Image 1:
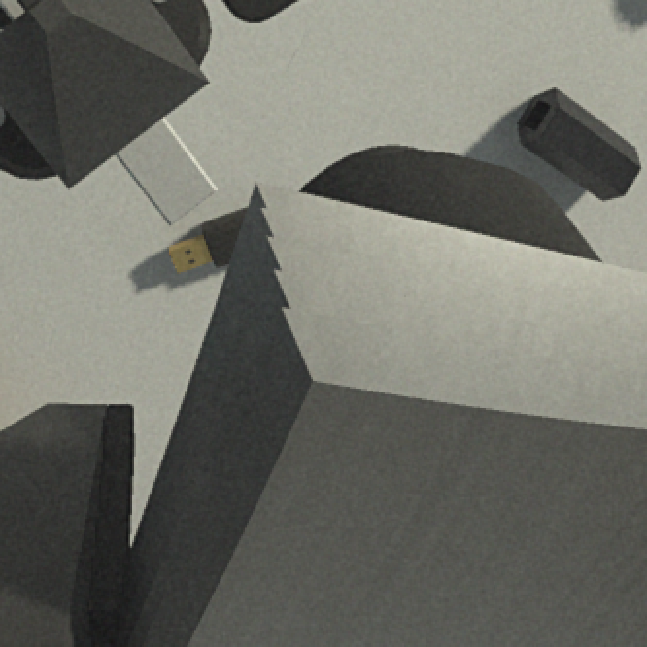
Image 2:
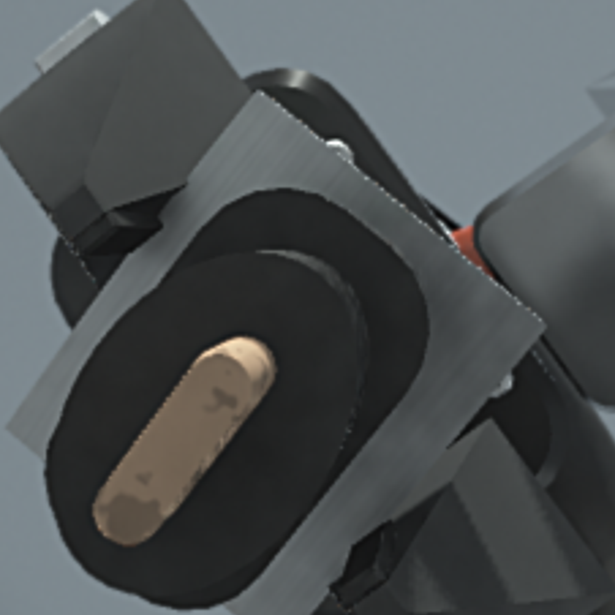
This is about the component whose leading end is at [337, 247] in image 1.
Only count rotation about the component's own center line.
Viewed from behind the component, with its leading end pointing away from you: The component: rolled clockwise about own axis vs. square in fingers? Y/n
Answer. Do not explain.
Yes
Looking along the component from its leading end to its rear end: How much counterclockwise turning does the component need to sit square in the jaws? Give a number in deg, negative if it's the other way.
-14.3
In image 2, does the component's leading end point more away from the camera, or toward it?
Toward
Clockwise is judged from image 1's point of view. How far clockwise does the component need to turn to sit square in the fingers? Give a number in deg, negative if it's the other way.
-14.3
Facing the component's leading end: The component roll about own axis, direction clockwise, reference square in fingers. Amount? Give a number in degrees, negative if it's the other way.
-14.3
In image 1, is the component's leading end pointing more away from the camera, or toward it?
Away
